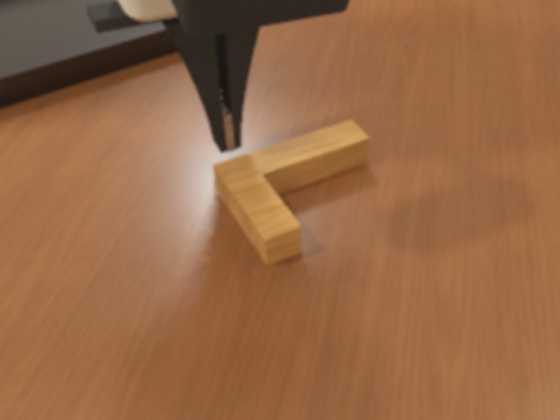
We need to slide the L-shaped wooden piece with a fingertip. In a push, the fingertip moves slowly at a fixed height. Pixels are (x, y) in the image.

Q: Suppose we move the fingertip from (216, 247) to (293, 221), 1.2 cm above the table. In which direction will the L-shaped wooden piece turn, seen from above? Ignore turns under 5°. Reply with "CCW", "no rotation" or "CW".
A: CCW
